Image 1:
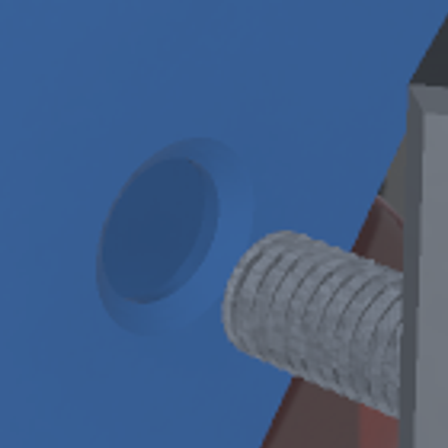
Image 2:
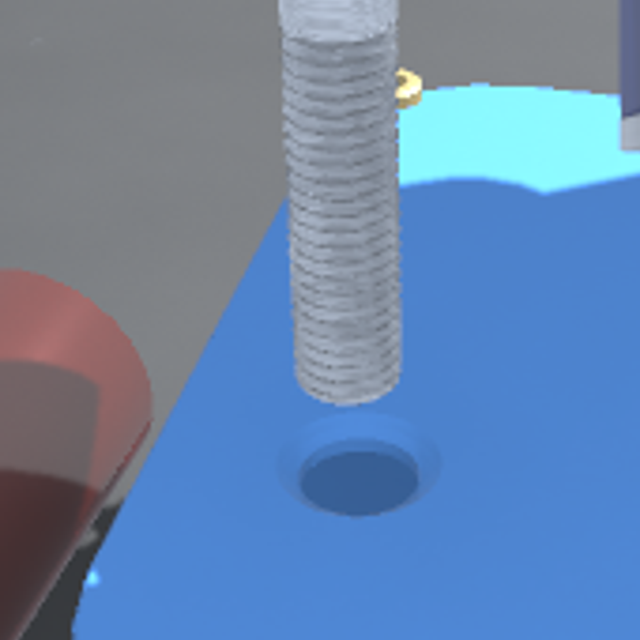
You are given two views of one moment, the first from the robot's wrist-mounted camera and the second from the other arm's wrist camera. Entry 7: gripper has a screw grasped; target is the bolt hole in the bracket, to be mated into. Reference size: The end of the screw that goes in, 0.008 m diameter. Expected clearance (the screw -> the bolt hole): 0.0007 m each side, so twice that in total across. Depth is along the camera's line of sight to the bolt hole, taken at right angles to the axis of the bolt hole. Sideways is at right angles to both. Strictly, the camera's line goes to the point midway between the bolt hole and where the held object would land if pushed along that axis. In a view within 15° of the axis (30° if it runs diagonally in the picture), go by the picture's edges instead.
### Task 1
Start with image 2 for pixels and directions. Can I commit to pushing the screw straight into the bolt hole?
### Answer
No. Shift the screw 0.6 mm right and 1.1 mm towards the camera. Then guide it straight in.
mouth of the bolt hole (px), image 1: (177, 236)
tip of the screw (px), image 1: (267, 290)
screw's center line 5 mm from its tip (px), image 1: (328, 315)
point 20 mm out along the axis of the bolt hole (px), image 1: (423, 337)
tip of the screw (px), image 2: (348, 375)
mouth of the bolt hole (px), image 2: (358, 462)
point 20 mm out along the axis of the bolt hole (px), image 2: (352, 240)
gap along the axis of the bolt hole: 7.4 mm
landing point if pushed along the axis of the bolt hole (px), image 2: (350, 453)
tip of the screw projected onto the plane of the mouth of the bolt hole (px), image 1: (179, 254)
